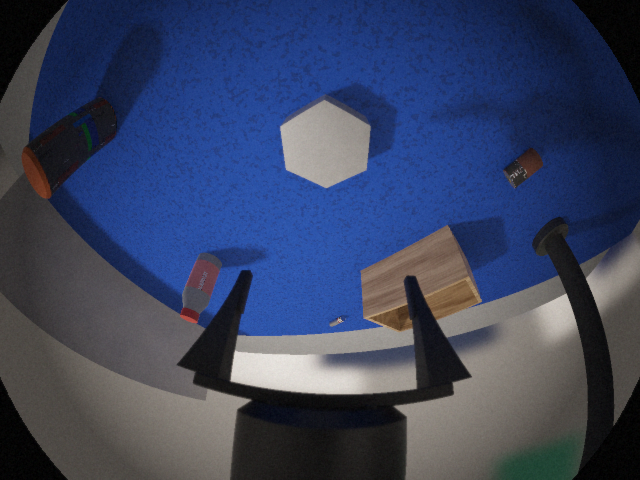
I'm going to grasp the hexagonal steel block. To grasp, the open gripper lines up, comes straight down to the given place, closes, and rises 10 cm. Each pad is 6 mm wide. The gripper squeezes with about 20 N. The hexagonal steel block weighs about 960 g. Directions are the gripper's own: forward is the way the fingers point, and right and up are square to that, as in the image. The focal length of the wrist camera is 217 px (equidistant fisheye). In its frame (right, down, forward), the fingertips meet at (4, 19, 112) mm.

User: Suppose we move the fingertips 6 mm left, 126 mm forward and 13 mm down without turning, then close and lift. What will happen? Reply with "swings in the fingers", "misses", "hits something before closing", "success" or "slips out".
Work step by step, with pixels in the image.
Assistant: Open fingertips: (283, 172) and (366, 174)
Their height above the table: 9 mm
Way in: clear.
The fingers overlap it by 20 mm from their tips.
They meet a corner or a slope.
That's too steep for friction to hold.
Answer: slips out

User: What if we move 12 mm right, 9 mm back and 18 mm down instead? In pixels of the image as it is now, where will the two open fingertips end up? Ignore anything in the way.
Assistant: (276, 303) and (416, 305)

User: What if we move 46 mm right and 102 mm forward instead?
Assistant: (336, 173) and (426, 180)

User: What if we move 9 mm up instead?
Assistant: (247, 263) and (409, 268)
